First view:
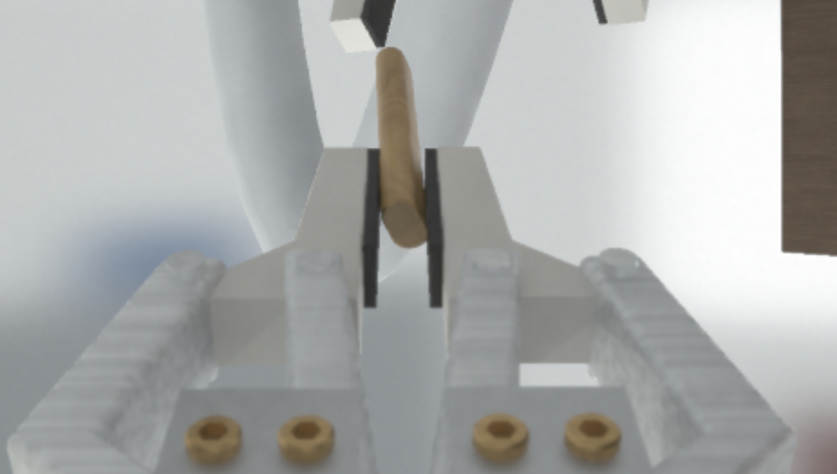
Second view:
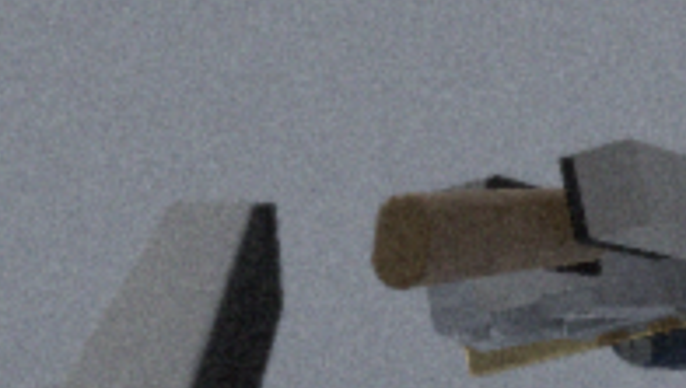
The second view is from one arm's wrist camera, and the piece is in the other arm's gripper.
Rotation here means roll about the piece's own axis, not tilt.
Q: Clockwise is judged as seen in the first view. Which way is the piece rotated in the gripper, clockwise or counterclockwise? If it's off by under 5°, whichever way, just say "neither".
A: counterclockwise

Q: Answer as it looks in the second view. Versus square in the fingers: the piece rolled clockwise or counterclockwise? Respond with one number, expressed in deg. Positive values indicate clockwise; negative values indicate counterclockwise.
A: 23

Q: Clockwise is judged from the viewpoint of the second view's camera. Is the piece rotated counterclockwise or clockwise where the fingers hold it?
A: clockwise
